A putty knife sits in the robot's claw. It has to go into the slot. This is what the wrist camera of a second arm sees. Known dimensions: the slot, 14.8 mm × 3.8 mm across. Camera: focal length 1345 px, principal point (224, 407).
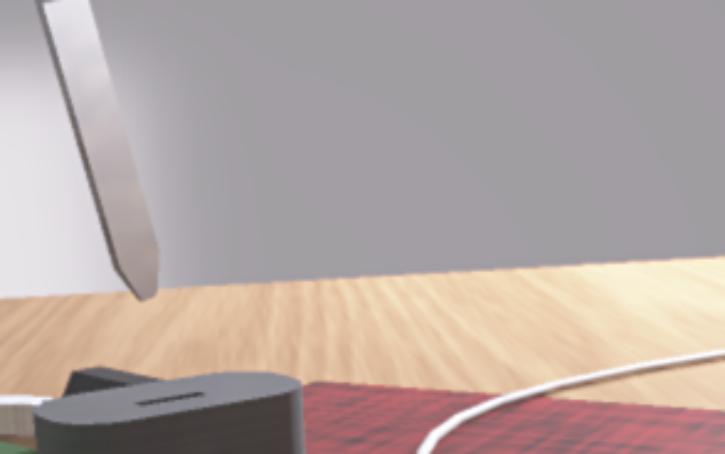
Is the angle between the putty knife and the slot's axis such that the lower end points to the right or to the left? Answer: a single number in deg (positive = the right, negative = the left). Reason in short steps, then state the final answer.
Lower end at (148, 299)
50 mm back along its center line: (74, 45)
If it were straight, that would be at (129, 36)
The difference has a component of 55.1 px to the left
At about 5.32 px/mm, that's 55.1 / 5.32 = 10.4 mm
Its back end leans asin(10.4 / 50) = 12° that way, so its lower end points to the right
Answer: 12
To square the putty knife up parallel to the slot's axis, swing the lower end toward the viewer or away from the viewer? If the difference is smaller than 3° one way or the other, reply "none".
none
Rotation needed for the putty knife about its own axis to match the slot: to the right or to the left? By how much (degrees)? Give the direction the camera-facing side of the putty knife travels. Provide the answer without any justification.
Left, 27°
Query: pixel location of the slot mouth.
(171, 398)
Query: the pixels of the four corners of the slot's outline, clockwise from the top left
(133, 402), (199, 391), (208, 394), (141, 406)
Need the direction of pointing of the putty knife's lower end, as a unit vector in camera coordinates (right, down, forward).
[0.26, 0.94, 0.22]
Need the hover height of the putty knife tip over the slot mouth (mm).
20.8 mm
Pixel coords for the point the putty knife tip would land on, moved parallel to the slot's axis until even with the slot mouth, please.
(155, 402)
